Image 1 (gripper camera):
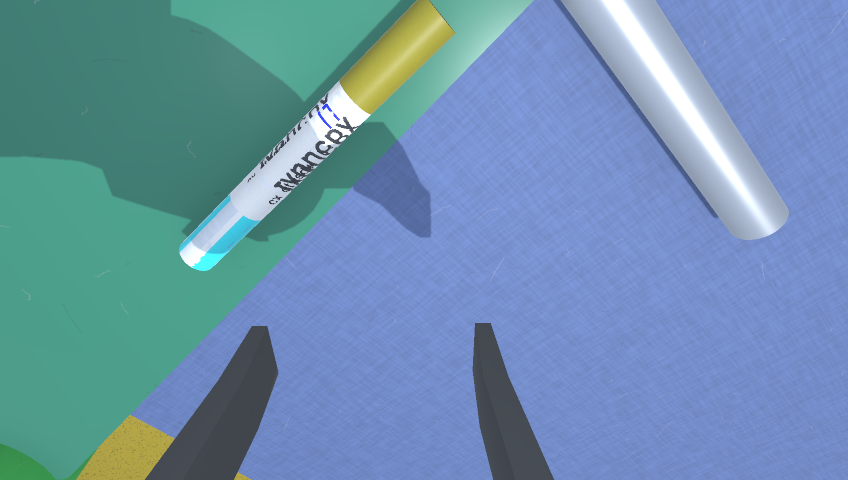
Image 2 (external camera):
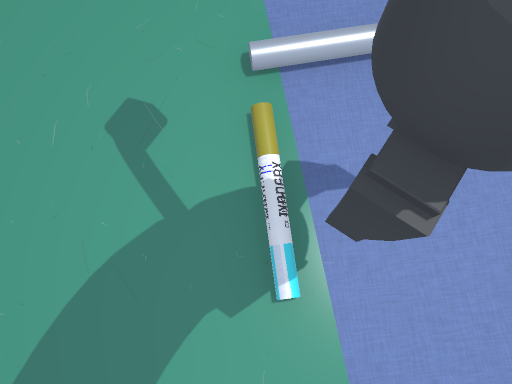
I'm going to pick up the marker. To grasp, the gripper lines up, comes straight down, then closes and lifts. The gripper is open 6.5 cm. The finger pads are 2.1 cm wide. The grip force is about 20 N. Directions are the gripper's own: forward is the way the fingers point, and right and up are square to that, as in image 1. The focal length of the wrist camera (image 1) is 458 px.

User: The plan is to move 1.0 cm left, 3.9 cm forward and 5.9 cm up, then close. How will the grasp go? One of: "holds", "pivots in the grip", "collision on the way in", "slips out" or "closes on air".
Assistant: closes on air

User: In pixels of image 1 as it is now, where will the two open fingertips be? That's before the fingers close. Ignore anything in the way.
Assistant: [244, 135] and [440, 132]

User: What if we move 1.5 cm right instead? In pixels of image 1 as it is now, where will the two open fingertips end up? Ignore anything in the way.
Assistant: [319, 349] and [520, 347]

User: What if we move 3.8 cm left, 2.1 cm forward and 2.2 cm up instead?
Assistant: [168, 261] and [358, 259]

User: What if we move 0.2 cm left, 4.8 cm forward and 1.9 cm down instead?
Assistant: [306, 305] and [455, 303]

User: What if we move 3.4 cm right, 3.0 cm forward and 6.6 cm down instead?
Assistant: [392, 411] and [535, 409]
